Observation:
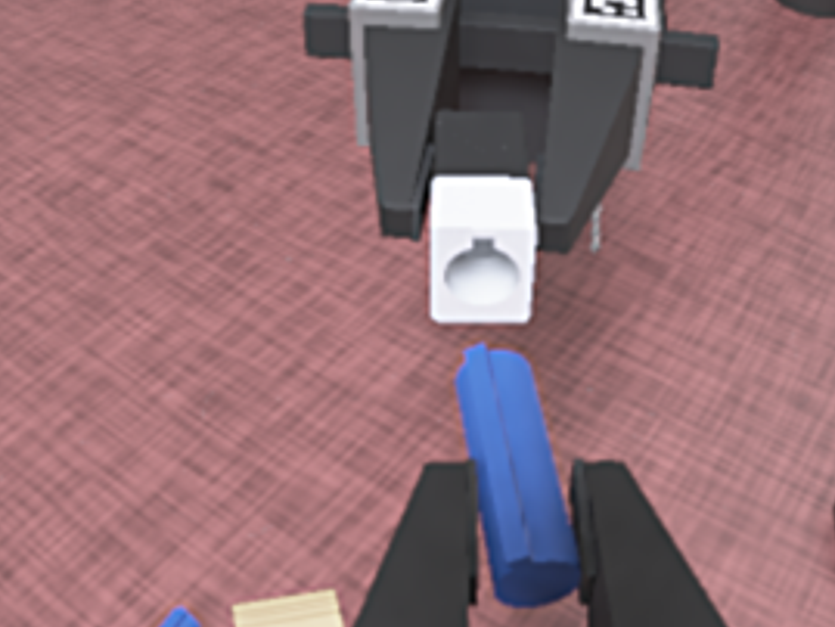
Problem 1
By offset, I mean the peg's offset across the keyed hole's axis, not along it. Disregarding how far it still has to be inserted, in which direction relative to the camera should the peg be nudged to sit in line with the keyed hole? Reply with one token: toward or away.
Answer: toward
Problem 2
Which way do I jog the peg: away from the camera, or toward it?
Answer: toward
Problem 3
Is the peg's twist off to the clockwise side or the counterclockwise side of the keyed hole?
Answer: counterclockwise
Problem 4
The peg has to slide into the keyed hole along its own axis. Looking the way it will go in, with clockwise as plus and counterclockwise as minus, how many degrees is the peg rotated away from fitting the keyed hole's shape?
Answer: -24°
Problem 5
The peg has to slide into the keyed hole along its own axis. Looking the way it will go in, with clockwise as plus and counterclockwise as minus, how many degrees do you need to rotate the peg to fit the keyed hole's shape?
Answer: +24°
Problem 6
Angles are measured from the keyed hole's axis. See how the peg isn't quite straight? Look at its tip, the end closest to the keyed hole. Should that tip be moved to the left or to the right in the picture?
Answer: Right
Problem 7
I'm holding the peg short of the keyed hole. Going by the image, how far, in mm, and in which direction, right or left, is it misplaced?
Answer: 1.2 mm, right
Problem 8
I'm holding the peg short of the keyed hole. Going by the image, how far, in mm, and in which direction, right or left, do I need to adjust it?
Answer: 1.2 mm, left
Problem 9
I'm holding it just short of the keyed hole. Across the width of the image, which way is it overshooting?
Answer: To the right.
